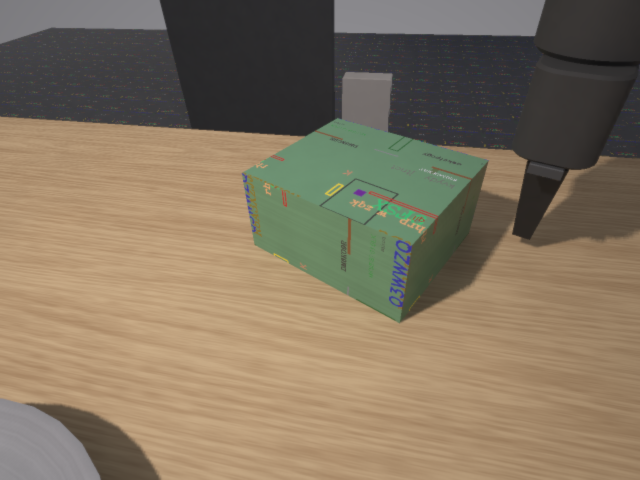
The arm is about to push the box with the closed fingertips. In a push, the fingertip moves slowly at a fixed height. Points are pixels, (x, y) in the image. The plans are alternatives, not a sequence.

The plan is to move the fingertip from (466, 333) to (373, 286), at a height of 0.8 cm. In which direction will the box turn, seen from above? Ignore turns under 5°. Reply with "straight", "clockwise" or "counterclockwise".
clockwise

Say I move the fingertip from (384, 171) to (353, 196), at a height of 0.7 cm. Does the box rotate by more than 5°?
Yes

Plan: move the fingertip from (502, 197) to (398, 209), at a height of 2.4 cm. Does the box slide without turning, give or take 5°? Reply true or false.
false

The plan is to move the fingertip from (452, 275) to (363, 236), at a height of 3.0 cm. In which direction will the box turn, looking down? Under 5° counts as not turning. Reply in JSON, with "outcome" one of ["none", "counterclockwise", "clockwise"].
{"outcome": "clockwise"}
